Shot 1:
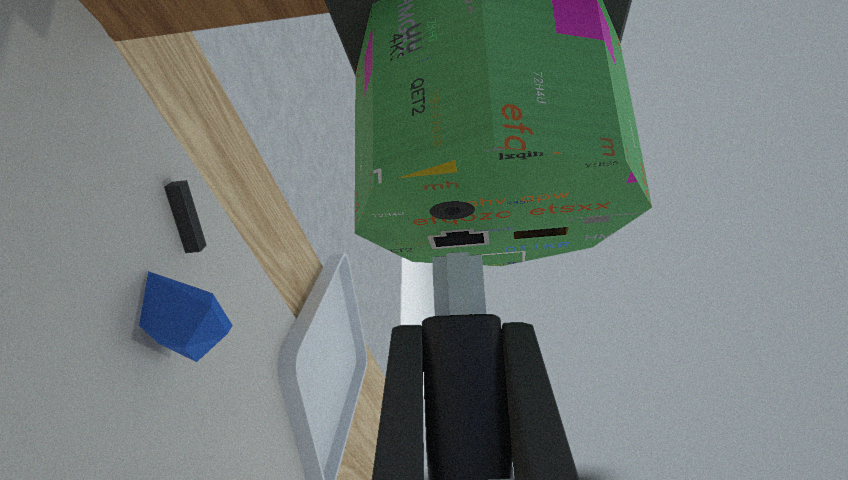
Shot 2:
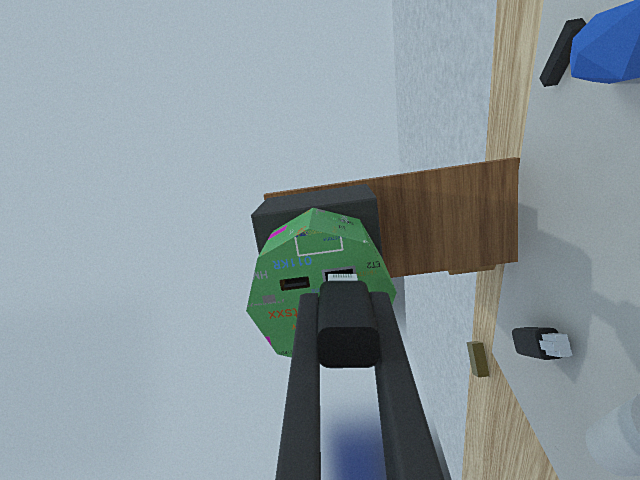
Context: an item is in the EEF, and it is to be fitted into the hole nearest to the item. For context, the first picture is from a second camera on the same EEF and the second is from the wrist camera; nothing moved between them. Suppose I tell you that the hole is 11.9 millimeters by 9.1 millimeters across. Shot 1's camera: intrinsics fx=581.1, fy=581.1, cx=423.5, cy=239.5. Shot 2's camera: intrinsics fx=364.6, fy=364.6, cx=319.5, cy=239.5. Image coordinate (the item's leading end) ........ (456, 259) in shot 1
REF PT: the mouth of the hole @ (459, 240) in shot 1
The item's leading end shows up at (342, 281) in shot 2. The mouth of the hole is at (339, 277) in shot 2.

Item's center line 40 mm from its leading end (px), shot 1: (467, 435)
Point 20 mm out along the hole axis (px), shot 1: (464, 321)
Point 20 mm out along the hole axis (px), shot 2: (341, 298)
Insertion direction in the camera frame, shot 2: [0.02, -0.28, 0.96]
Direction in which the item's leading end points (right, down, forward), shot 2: [0.02, -0.28, 0.96]
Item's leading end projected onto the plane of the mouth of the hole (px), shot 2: (341, 276)
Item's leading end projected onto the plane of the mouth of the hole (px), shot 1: (455, 240)

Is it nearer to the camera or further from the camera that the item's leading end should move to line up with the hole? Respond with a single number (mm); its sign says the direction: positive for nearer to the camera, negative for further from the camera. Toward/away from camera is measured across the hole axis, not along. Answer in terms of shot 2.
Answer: -0.3

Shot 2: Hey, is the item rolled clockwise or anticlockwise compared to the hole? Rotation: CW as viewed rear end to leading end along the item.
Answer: Clockwise

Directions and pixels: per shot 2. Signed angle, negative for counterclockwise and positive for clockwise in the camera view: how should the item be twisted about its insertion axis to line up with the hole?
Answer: -7°

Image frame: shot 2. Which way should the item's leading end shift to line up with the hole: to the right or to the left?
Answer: Left
